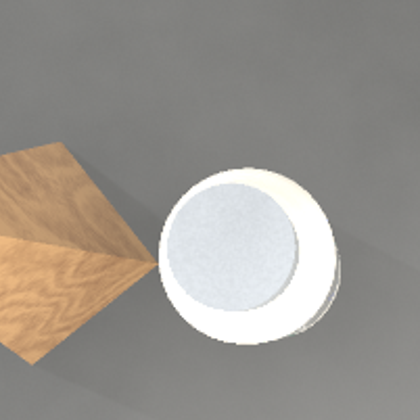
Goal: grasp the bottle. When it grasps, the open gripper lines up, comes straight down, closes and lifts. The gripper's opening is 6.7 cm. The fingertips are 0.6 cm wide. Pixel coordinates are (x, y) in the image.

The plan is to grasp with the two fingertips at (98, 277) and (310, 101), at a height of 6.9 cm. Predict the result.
It slips out as the fingers close.
